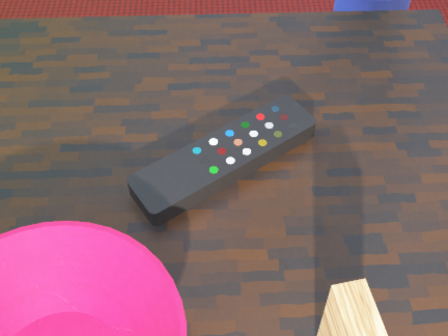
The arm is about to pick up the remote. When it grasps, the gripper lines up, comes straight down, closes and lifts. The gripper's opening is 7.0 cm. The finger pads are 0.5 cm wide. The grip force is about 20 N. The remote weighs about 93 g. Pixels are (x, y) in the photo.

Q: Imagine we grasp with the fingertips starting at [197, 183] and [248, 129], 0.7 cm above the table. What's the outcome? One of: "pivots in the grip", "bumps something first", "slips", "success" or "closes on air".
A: bumps something first
